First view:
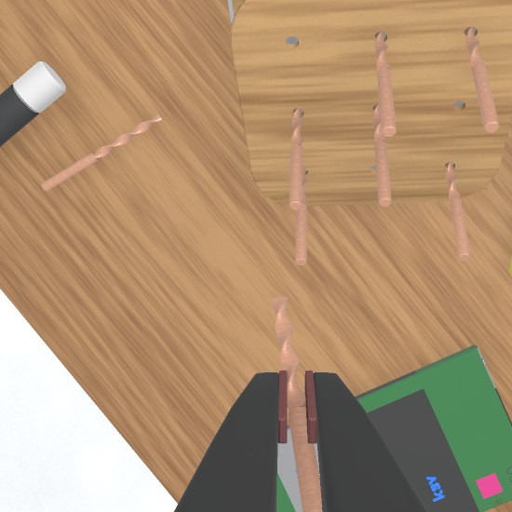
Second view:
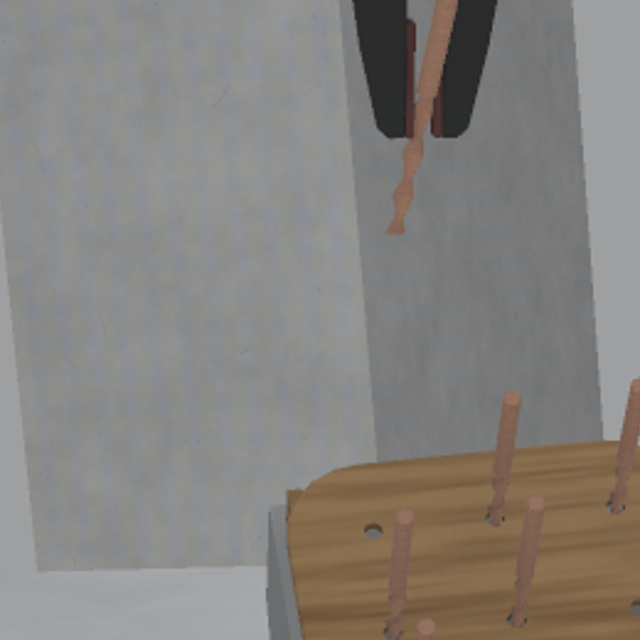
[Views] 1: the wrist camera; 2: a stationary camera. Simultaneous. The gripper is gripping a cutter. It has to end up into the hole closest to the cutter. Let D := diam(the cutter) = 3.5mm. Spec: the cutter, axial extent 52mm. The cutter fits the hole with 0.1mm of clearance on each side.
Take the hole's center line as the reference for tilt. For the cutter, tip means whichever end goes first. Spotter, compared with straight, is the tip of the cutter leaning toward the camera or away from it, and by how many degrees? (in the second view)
Toward the camera, 13°

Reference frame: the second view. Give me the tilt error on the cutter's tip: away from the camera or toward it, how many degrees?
Toward the camera, 13°

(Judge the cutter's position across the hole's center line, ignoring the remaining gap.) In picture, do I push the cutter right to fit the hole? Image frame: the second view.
Yes

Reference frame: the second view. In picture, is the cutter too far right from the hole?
No

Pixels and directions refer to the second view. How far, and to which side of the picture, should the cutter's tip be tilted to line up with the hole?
6° to the right

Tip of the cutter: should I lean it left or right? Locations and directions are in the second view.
Right.

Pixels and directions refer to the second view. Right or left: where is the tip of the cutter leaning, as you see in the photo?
left
